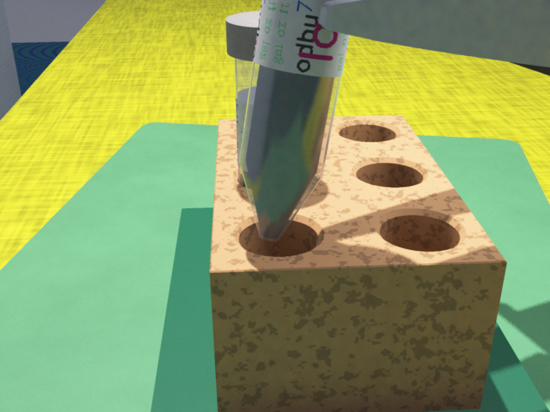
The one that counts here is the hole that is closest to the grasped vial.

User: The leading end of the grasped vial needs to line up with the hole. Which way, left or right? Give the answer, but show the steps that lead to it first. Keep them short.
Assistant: Lower end at (269, 237), hole at (278, 233)
Gap along the axis ≈ 3.0 mm
Pushed straight in, it lands at (269, 244)
Its miss has a component of 9.2 px left
Scale that way ≈ 2.77 px/mm
Offset = 9.2 / 2.77 = 3.3 mm
Final answer: Right
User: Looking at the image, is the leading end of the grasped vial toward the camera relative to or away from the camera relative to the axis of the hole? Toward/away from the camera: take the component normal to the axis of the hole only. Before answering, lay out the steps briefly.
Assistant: Lower end at (269, 237), hole at (278, 233)
Gap along the axis ≈ 3.0 mm
Pushed straight in, it lands at (269, 244)
Its miss has a component of 11.2 px toward the camera
Scale that way ≈ 1.37 px/mm
Offset = 11.2 / 1.37 = 8.2 mm
Final answer: Toward
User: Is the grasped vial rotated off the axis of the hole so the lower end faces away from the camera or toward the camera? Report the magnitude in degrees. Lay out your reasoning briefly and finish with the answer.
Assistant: If it were straight, the grasped vial would be seen about 60° from end-on
It's seen about 67° from end-on
Its top leans 67 - 60 = 7° away from the camera, so its lower end points toward the camera
Final answer: 7° toward
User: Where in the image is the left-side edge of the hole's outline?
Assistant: (238, 233)
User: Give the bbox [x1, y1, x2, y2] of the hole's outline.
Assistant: [238, 214, 318, 253]
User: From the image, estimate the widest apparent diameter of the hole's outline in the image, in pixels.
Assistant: 80
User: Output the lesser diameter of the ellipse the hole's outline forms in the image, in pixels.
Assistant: 39
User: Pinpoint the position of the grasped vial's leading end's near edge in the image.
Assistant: (269, 241)
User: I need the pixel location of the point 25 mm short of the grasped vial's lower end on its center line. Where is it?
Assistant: (280, 170)
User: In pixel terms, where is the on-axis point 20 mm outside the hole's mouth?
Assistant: (278, 183)
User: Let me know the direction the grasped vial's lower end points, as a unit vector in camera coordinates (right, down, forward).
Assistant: [-0.15, 0.93, 0.34]
